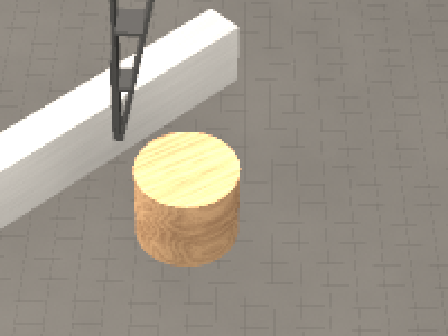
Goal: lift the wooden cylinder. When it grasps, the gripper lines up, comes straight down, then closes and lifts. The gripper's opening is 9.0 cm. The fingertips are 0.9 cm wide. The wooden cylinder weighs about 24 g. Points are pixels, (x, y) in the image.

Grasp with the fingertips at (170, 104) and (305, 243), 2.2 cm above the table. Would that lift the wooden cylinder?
No.
